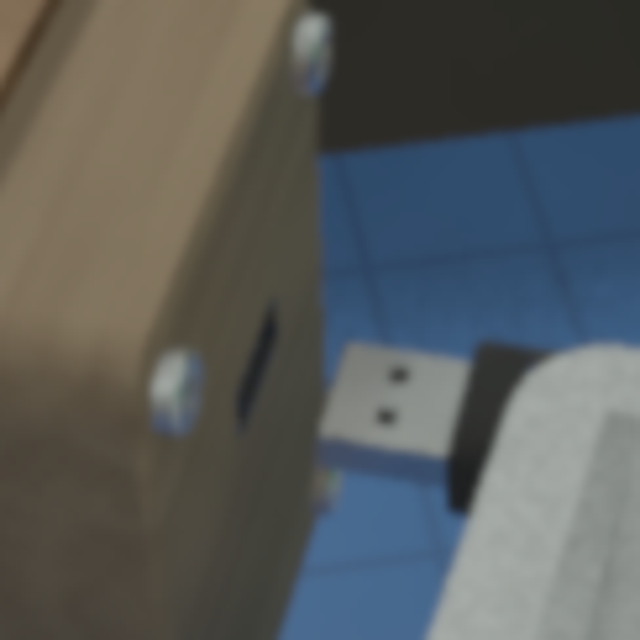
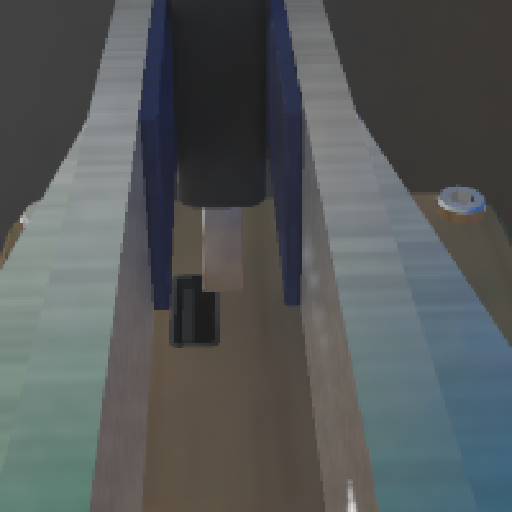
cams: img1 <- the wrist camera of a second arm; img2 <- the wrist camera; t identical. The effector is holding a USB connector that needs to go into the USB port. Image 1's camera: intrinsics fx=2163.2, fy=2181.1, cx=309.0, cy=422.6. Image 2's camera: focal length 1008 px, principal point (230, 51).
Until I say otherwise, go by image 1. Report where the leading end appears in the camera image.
(331, 403)

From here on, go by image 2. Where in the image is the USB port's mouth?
(195, 308)

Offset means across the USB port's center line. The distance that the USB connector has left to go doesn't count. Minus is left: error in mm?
4 mm

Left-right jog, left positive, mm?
4 mm

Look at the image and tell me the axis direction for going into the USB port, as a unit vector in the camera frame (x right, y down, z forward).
[0.02, 0.91, 0.42]

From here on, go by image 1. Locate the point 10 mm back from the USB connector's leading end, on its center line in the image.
(439, 421)

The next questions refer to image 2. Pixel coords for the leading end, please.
(222, 260)

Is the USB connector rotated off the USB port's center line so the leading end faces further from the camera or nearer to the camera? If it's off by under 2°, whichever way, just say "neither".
neither

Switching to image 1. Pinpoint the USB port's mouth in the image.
(257, 366)

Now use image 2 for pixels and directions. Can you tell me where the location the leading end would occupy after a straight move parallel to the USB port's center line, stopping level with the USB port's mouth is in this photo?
(224, 306)

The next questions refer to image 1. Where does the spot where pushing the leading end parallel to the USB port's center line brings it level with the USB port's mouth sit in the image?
(259, 392)

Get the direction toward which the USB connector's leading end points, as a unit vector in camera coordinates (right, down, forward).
[-0.97, -0.16, 0.18]

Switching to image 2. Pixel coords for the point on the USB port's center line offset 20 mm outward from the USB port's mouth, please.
(188, 166)

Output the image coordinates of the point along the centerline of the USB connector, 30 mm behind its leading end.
(219, 27)

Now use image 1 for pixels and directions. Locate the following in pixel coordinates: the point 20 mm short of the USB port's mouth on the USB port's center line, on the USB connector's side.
(475, 399)

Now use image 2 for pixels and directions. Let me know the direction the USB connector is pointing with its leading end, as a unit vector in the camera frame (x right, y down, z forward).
[0.01, 0.91, 0.42]

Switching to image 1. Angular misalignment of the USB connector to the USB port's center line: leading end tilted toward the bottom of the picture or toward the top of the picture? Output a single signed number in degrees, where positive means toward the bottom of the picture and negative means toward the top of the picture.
-1

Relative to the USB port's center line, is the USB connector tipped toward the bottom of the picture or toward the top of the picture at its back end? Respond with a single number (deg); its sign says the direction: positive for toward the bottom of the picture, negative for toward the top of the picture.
1
